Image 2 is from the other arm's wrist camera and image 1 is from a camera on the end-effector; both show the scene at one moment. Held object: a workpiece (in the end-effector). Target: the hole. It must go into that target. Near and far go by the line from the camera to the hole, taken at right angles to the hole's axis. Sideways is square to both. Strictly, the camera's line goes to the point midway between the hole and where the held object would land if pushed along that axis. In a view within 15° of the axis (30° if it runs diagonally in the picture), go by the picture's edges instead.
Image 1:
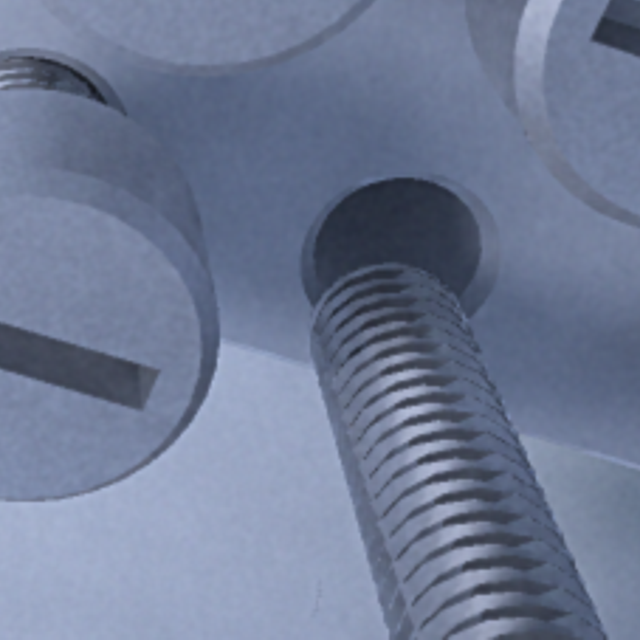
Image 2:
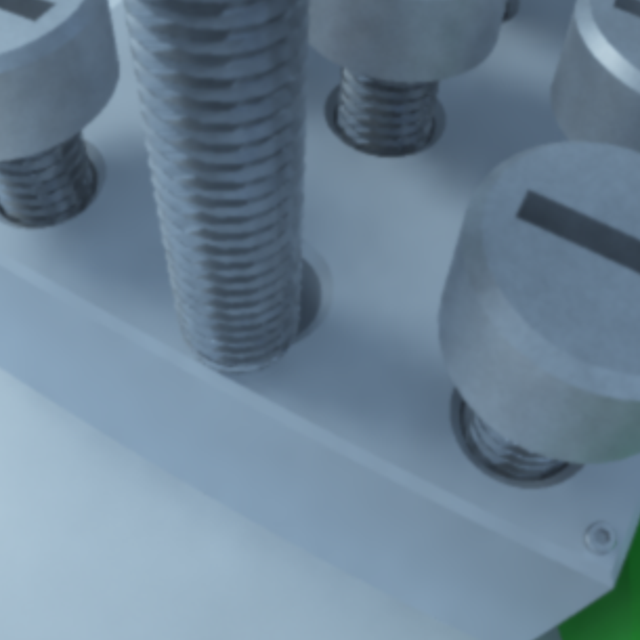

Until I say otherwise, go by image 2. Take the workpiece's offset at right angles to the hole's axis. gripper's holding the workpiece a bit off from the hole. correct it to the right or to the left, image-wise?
to the right
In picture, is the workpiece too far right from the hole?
No
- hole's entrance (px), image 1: (400, 260)
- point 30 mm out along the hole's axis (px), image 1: (459, 403)
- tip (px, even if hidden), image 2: (239, 323)
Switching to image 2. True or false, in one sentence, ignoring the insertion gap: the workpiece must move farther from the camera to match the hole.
True, it must move farther from the camera.
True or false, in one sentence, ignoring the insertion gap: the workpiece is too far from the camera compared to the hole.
False, it is not too far from the camera.
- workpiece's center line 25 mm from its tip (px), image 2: (232, 232)
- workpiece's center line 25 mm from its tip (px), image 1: (427, 449)
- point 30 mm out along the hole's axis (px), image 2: (257, 169)
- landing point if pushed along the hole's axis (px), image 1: (381, 320)
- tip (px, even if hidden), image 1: (383, 325)
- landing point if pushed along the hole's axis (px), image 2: (239, 327)
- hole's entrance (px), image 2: (260, 286)
